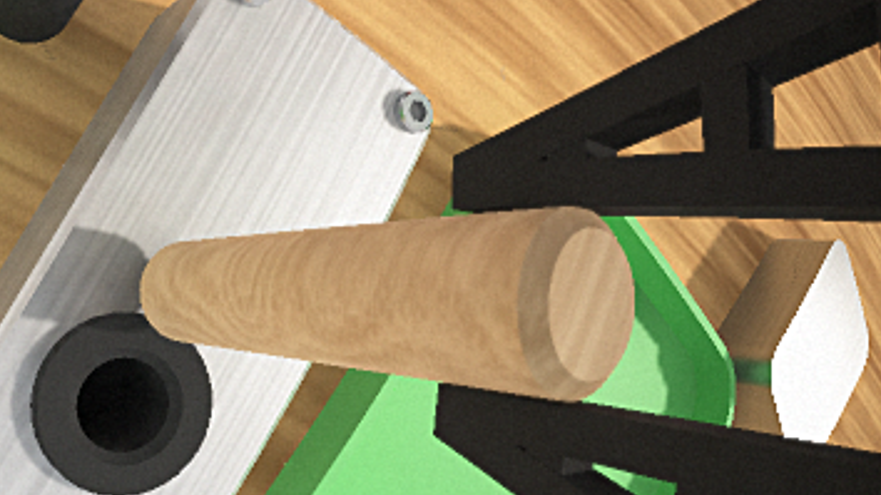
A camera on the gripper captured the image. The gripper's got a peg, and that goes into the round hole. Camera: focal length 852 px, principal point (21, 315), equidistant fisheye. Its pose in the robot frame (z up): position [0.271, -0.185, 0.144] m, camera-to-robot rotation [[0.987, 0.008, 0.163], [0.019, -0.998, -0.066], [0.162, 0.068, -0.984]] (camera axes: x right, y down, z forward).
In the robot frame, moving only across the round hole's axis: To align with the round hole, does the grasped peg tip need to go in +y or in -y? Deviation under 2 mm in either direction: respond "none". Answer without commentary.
-y

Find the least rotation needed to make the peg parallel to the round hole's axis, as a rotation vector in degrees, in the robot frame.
[2, -5, 0]

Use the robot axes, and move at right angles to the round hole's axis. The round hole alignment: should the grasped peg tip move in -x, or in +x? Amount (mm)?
-x, 6 mm

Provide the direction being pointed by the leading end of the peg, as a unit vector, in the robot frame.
[-0.09, -0.03, -1.00]

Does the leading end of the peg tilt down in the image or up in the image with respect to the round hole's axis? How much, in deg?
Down, 3°

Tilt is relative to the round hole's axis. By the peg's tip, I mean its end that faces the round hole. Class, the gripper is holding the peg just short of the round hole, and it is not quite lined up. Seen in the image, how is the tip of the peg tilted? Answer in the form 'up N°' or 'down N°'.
down 3°

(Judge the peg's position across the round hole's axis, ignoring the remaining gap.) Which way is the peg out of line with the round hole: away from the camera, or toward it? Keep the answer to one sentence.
It is out of line away from the camera.

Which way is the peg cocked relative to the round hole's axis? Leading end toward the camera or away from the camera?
Toward

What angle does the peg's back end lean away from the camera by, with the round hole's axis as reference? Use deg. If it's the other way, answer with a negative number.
4

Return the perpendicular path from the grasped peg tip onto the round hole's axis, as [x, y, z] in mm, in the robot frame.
[-6.1, -16.0, 0.0]

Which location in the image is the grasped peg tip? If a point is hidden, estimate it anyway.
(181, 291)

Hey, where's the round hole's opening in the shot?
(126, 407)

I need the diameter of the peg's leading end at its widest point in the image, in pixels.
76 px

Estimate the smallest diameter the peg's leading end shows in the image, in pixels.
68 px

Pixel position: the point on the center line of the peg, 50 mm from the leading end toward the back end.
(439, 299)

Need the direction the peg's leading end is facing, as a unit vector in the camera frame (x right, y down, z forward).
[-0.25, -0.04, 0.97]

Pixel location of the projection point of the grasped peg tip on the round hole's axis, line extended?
(133, 411)

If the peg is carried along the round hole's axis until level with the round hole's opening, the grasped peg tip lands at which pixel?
(172, 290)
